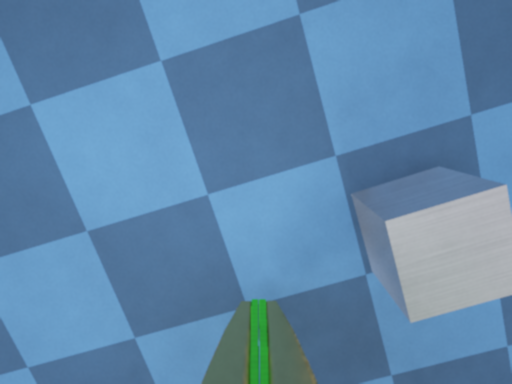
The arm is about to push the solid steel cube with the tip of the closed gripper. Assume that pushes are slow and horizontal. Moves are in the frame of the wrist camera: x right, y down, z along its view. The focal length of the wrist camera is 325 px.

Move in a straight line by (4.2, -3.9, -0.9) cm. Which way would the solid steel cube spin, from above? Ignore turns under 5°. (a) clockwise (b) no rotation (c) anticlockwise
a
